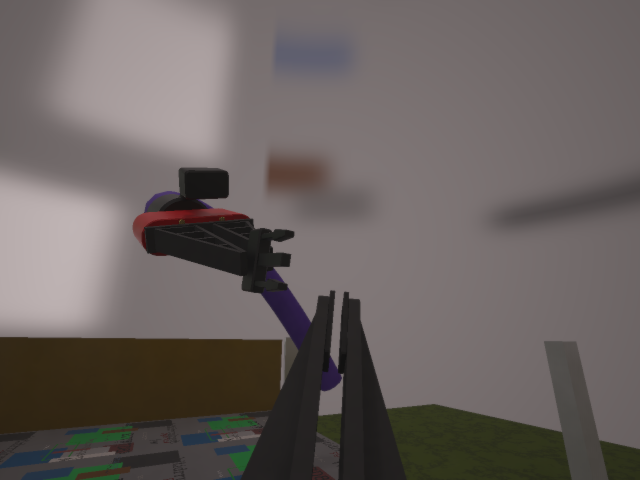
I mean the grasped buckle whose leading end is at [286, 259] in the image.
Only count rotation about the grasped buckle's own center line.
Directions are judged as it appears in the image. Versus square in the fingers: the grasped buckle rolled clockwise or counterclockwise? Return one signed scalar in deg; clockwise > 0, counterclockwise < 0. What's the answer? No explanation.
17

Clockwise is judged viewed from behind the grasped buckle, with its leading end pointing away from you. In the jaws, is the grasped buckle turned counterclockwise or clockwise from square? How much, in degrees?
Counterclockwise, 17 degrees
